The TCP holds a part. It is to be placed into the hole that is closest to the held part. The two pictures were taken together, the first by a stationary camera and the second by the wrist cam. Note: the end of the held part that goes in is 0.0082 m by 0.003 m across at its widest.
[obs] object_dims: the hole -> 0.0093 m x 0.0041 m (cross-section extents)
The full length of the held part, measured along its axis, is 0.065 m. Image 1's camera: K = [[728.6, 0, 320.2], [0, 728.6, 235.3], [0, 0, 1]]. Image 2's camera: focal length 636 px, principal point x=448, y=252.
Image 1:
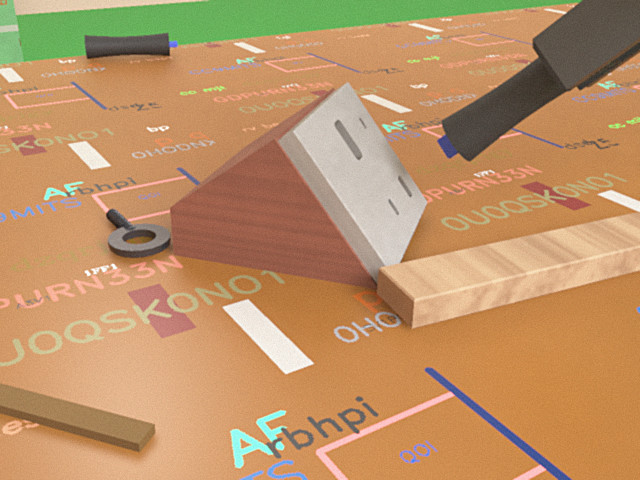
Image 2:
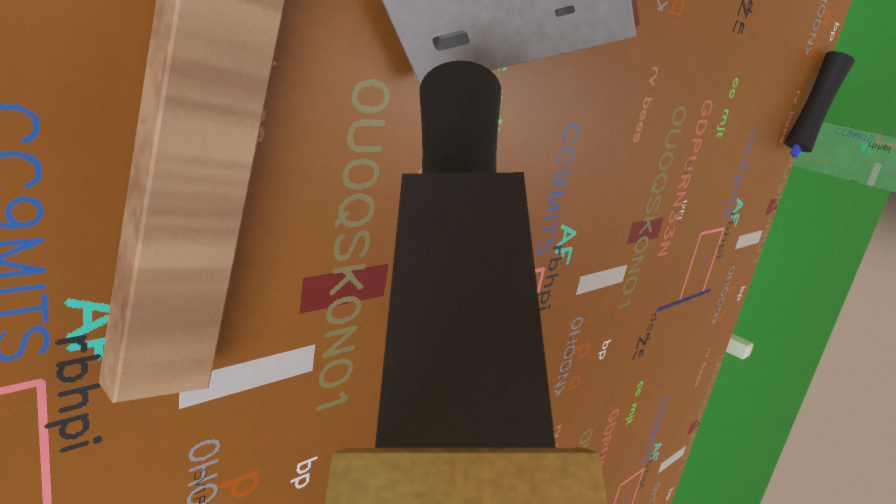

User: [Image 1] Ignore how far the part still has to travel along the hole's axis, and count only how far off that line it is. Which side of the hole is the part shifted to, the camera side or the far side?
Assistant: The camera side, 4 mm.
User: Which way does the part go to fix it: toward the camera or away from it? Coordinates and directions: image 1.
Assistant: Away from the camera, 4 mm.
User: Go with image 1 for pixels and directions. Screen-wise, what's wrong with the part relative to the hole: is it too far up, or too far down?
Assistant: It's too far up on the screen.
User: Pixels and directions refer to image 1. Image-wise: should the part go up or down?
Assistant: Down
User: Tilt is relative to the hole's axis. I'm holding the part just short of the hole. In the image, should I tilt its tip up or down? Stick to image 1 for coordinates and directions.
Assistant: Up
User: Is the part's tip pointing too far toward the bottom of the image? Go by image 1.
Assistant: Yes
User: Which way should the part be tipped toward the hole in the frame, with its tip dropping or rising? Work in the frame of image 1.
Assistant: rising
